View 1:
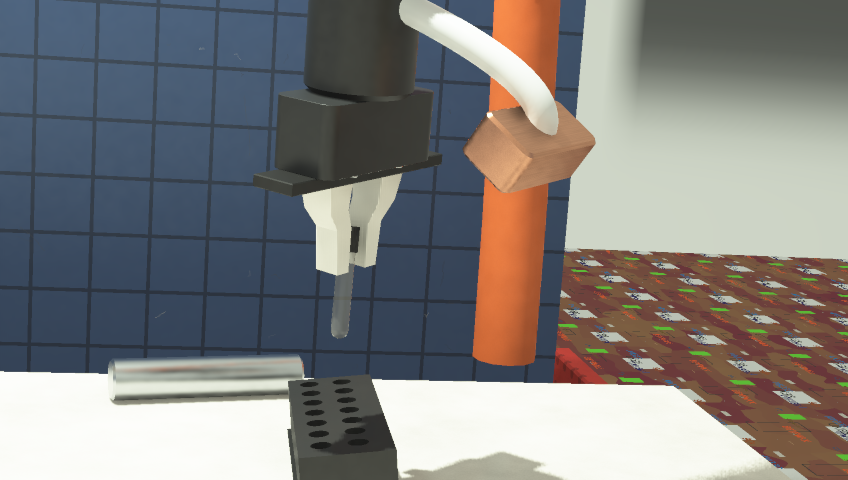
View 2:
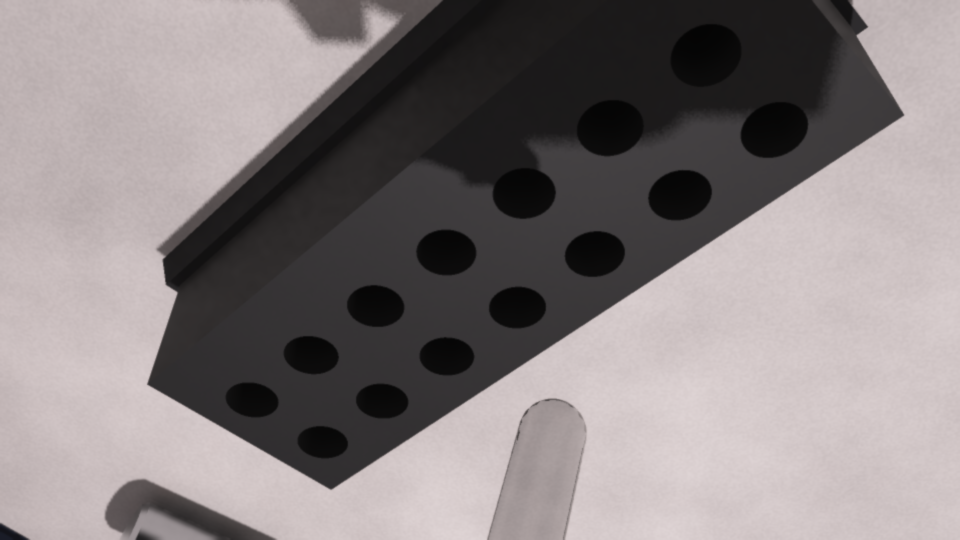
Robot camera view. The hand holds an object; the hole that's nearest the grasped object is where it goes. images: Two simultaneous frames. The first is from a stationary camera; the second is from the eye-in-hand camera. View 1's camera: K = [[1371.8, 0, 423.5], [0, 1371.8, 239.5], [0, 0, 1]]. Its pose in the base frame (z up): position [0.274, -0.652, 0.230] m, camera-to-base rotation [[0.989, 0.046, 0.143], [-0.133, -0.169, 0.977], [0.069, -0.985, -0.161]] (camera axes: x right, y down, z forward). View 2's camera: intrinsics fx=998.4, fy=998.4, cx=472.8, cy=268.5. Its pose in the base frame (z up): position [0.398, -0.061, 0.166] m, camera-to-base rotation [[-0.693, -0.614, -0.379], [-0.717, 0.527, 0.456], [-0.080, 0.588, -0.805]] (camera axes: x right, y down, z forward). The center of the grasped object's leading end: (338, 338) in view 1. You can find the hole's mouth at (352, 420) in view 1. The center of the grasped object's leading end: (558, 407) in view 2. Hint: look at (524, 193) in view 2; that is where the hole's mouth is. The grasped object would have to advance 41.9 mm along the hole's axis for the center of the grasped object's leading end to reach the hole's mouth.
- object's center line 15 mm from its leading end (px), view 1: (341, 307)
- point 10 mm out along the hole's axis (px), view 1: (350, 400)
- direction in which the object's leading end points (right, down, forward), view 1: [-0.09, 1.00, -0.03]
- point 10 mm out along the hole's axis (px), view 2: (526, 233)
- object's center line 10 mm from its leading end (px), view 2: (543, 469)
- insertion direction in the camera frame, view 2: [0.00, -0.65, 0.76]
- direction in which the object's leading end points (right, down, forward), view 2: [0.25, -0.65, 0.72]
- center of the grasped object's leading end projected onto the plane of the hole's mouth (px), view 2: (541, 209)
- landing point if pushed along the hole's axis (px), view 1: (343, 420)
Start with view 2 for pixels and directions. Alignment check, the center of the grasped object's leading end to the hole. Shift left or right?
left
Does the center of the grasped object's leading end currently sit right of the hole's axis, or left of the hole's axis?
right
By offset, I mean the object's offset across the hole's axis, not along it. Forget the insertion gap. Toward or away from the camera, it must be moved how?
Toward the camera
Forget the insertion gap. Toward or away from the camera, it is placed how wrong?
Too far away from the camera
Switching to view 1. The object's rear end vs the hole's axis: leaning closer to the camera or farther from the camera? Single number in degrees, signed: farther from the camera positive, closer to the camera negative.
11
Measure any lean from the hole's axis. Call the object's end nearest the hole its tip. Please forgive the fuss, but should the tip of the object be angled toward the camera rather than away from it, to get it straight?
No
